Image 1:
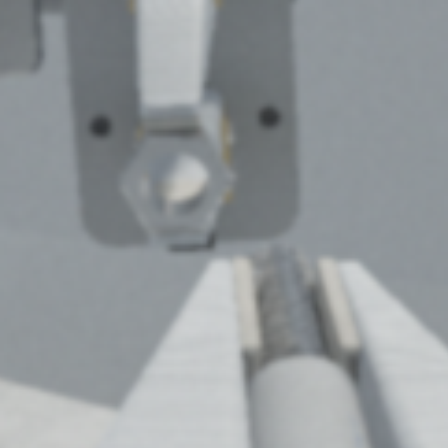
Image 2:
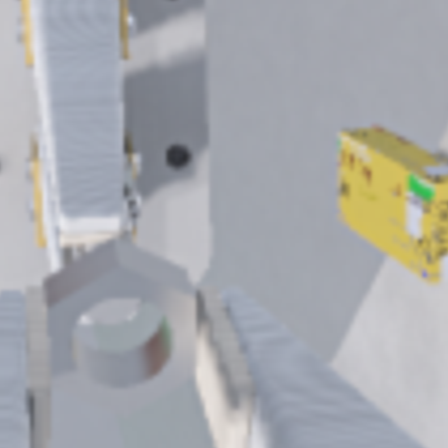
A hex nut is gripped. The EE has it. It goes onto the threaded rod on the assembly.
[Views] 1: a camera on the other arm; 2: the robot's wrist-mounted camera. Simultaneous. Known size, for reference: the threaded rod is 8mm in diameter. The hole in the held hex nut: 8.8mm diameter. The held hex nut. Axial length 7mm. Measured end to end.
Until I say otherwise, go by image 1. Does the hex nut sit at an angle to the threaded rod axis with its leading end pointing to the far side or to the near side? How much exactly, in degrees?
2.0° to the near side

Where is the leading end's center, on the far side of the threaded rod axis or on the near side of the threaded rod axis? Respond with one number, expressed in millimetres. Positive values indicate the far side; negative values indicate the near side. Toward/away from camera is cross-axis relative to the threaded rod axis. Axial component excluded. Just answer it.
-1.4

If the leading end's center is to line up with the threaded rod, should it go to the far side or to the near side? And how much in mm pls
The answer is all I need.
1.4 mm to the far side

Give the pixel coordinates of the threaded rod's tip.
(275, 275)

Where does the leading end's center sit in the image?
(175, 185)

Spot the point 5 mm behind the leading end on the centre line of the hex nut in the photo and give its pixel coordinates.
(175, 173)

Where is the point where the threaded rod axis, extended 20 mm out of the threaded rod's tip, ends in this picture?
(262, 207)

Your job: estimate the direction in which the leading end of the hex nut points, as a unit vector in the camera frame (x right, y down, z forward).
[-0.03, 0.15, -0.99]

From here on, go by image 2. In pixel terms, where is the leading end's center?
(115, 309)

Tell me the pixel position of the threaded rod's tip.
(109, 296)

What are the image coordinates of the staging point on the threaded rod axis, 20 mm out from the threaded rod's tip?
(118, 379)

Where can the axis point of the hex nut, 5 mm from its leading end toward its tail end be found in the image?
(120, 334)

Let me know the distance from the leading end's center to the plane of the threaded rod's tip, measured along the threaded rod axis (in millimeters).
26.9

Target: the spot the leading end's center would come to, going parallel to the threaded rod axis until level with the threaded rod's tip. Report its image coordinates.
(103, 205)

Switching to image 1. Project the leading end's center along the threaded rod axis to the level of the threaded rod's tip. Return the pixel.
(172, 271)
